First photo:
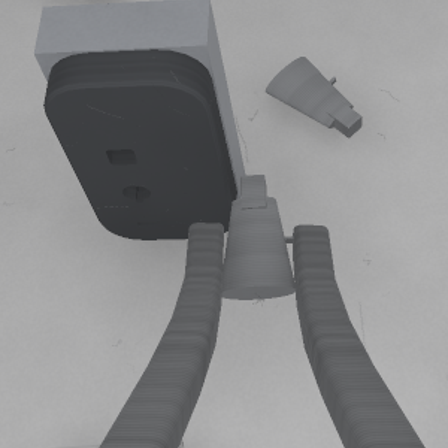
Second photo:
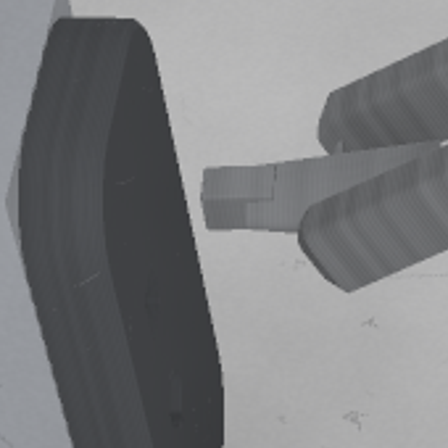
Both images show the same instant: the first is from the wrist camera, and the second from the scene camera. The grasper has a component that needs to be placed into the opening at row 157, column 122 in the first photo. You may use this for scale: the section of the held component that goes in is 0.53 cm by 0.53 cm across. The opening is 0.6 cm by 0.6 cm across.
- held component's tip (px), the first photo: [253, 181]
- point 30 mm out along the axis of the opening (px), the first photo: [106, 290]
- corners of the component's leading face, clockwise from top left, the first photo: [239, 175], [264, 173], [266, 186], [242, 188]
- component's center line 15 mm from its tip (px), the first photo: [255, 243]
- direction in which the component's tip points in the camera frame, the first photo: [-0.02, -0.83, 0.56]
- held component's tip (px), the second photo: [205, 198]
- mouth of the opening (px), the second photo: [152, 300]
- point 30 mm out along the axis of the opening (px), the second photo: [442, 301]
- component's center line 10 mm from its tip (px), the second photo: [295, 196]
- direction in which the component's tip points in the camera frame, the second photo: [-1.00, 0.03, -0.04]
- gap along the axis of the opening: 0.3 mm
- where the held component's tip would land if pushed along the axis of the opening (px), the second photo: [202, 198]
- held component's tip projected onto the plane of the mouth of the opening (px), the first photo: [253, 179]
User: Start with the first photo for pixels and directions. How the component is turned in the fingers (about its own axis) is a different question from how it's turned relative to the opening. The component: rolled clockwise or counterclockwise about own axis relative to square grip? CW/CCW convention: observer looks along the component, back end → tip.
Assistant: counterclockwise
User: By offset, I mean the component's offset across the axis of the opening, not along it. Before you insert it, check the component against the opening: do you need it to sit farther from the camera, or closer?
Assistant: Closer
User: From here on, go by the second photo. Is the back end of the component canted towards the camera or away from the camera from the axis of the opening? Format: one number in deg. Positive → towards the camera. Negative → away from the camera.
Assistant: -2
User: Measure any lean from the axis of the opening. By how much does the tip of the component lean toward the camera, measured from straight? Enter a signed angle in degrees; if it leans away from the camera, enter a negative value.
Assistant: 2°
